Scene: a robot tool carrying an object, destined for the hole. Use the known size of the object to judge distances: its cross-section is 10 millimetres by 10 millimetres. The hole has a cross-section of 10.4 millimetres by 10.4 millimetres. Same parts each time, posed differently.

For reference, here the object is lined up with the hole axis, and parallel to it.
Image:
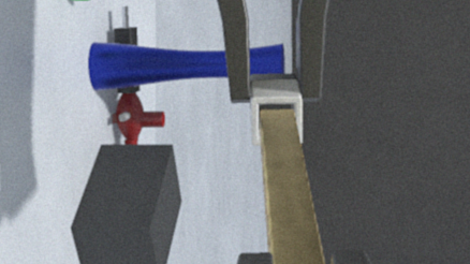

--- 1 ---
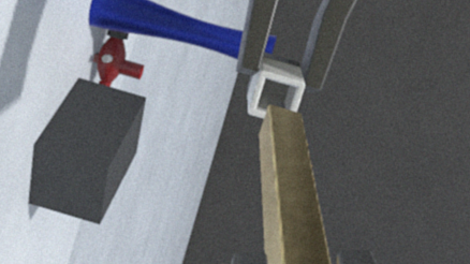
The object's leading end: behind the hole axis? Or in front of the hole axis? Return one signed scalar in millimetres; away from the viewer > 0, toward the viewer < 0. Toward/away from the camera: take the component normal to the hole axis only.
0
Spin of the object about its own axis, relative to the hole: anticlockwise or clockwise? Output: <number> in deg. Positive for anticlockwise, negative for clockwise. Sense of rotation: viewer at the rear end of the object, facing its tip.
0
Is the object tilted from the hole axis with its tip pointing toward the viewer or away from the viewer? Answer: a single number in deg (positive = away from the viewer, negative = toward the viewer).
0

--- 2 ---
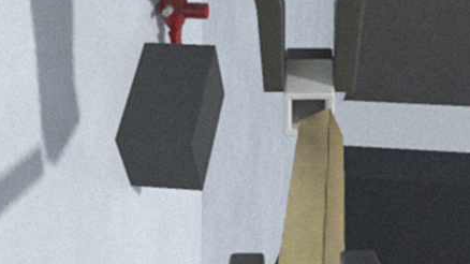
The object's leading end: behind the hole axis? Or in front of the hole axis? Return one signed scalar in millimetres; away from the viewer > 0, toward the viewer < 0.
-1
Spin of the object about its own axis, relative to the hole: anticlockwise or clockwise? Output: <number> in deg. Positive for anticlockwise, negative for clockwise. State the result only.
25
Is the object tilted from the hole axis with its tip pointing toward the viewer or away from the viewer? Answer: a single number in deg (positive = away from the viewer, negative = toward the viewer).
16

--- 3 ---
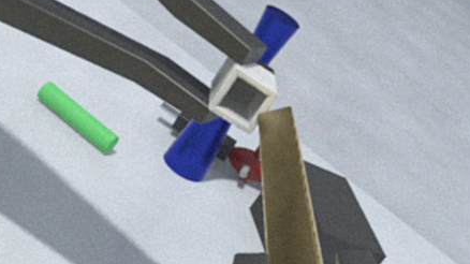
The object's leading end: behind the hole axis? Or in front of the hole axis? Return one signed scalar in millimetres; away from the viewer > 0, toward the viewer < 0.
8
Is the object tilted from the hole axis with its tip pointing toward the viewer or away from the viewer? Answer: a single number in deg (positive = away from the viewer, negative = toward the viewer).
0

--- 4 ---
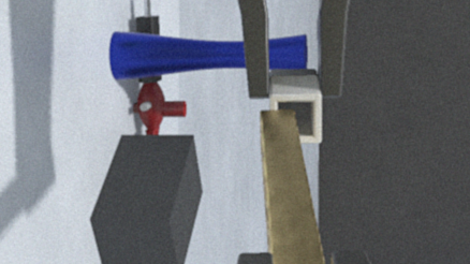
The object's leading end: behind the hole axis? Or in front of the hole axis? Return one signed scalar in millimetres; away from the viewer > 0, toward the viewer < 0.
2
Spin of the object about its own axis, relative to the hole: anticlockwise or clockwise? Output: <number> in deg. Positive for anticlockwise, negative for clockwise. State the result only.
0
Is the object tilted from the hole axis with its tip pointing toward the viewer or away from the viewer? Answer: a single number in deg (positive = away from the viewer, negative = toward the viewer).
1

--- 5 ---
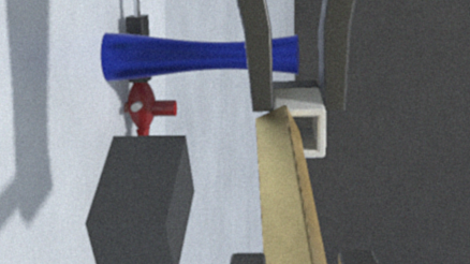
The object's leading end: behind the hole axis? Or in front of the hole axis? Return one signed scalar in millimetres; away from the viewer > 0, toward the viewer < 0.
-4
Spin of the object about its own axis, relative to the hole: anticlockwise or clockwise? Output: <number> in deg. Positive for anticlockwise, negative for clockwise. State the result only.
25
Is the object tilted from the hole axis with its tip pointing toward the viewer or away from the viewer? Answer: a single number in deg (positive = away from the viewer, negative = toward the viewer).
3

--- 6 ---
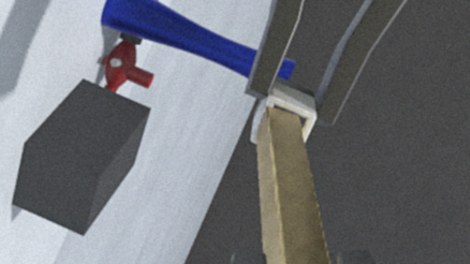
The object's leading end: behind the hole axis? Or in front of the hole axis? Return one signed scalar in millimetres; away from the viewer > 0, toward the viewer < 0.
-1
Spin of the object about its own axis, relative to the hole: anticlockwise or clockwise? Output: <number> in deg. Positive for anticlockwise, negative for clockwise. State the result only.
5
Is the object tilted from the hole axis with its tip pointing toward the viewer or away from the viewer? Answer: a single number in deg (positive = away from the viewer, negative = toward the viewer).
-1

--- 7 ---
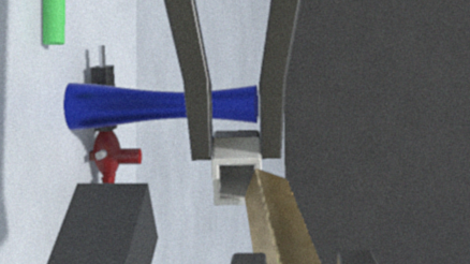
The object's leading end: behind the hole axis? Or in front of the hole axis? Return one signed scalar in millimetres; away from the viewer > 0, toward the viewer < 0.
1
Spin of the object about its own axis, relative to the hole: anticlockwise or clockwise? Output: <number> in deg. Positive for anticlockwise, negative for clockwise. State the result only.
-21
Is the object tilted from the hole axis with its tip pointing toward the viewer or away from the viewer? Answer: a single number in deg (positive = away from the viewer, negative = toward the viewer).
9
